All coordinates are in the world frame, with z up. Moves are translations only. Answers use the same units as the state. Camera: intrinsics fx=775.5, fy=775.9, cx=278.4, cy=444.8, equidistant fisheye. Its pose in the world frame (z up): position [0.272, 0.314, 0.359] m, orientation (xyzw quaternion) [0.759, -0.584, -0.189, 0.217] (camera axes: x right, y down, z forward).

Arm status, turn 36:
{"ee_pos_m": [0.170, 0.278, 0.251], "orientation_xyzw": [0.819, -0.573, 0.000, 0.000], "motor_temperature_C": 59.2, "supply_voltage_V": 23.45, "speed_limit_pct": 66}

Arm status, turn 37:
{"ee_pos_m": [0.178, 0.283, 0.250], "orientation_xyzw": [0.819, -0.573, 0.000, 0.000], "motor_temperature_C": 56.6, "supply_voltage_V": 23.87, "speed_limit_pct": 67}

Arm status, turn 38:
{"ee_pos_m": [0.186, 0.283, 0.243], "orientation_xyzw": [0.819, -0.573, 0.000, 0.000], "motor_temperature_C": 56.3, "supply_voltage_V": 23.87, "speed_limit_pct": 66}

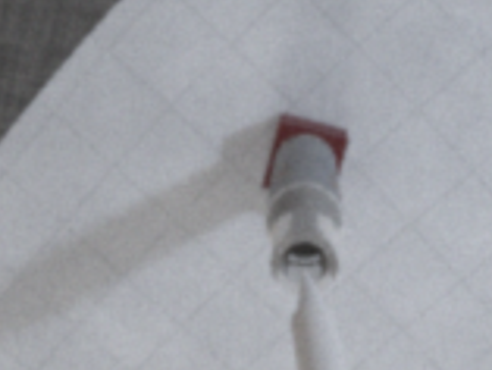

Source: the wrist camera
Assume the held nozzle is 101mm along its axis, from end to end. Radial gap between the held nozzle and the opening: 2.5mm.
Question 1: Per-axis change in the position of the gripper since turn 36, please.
[0.016, 0.005, -0.008]
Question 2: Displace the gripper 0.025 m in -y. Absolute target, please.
[0.186, 0.258, 0.243]
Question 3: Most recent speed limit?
66%
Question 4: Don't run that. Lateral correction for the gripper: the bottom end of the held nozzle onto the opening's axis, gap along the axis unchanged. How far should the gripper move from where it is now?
[-0.001, 0.000, 0.000]
